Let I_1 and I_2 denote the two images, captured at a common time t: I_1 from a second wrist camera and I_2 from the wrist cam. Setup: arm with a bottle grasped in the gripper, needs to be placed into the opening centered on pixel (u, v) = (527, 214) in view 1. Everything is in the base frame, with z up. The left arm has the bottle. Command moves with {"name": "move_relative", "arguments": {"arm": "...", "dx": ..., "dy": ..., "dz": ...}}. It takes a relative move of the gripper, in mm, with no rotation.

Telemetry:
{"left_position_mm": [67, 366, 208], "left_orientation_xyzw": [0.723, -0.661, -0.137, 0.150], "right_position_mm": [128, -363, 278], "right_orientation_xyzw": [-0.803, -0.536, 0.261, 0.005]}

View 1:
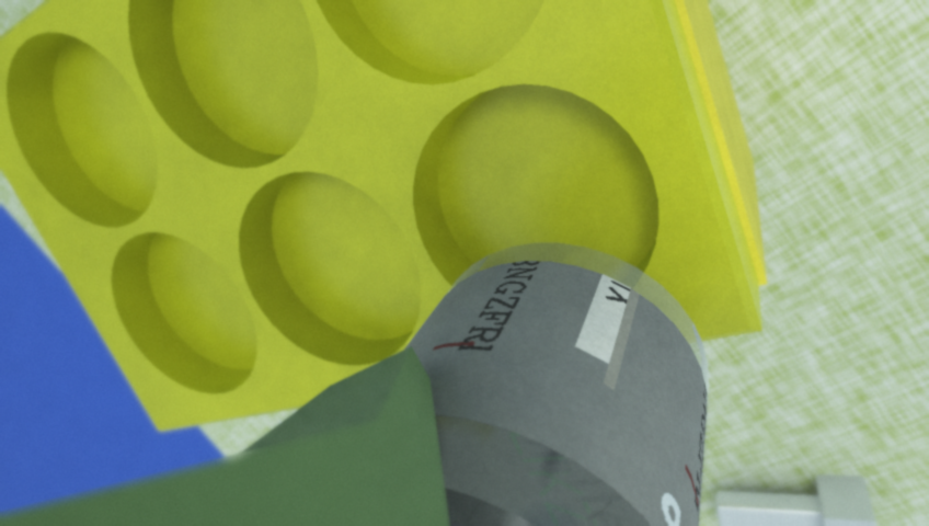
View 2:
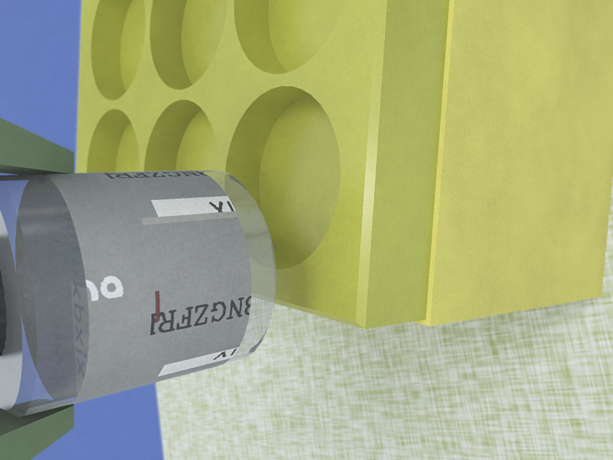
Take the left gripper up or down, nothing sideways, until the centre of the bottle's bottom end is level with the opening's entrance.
{"name": "move_relative", "arguments": {"arm": "left", "dx": 0, "dy": 0, "dz": -20}}
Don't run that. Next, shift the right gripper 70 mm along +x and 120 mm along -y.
{"name": "move_relative", "arguments": {"arm": "right", "dx": 70, "dy": -120, "dz": 0}}
